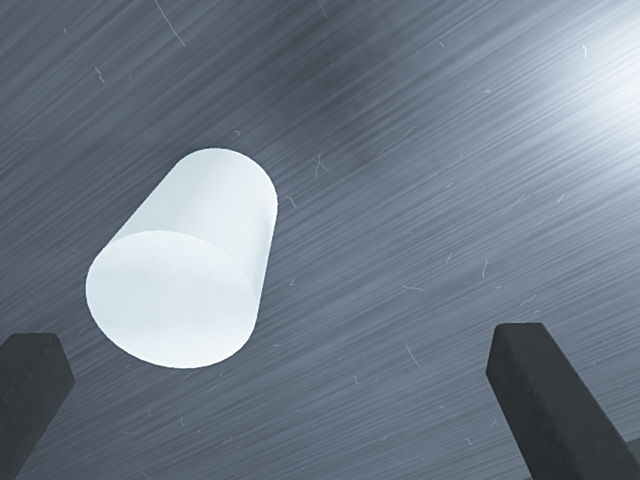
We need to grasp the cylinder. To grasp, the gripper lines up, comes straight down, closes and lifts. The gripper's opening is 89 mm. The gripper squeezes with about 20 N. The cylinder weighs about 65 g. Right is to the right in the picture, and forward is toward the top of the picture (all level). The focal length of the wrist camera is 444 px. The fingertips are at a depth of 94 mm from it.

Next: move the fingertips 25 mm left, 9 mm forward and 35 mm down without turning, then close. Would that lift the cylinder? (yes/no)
yes

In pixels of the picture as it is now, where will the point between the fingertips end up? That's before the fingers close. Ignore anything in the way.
[193, 239]
